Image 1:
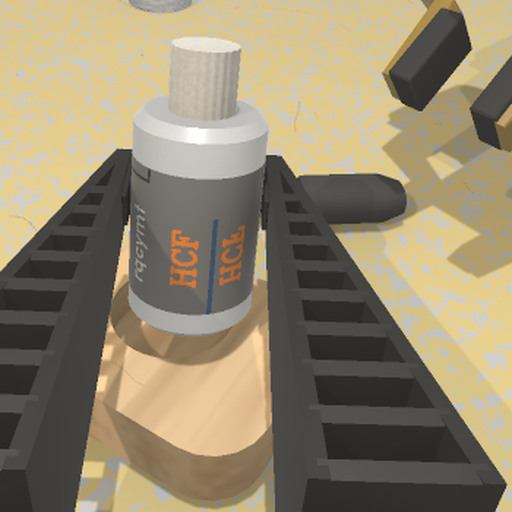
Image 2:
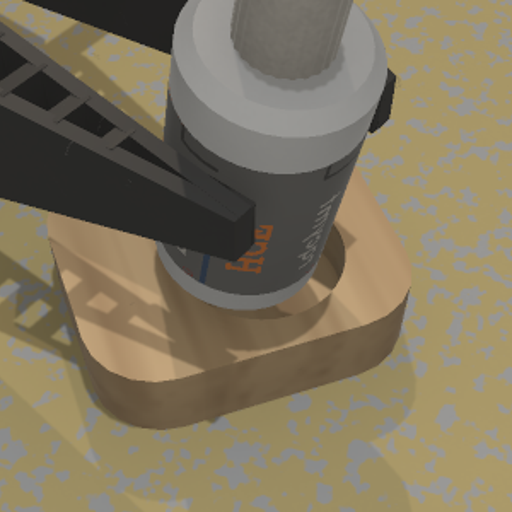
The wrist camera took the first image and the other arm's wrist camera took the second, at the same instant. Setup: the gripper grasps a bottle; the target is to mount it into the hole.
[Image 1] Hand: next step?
Tilt the bottle's rear end 2.2° left and 11.3° towards the camera, pivoting on its lower end. Shift the bottle 3 mm left and 2 mm away from the camera. Then slide it straight in.

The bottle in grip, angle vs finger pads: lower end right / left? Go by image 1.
Left
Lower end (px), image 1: (189, 305)
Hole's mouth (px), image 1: (173, 308)
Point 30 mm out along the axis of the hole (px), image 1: (173, 191)
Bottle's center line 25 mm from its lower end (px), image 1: (196, 192)
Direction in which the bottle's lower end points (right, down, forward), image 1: [-0.08, 0.93, 0.35]
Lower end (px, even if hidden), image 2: (236, 245)
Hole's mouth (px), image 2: (261, 252)
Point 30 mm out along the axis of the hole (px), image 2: (265, 93)
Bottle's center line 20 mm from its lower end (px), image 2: (256, 160)
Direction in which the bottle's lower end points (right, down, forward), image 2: [-0.14, 0.40, 0.90]
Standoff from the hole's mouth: 3 mm
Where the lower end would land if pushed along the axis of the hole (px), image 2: (236, 259)
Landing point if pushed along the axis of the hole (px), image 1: (189, 316)
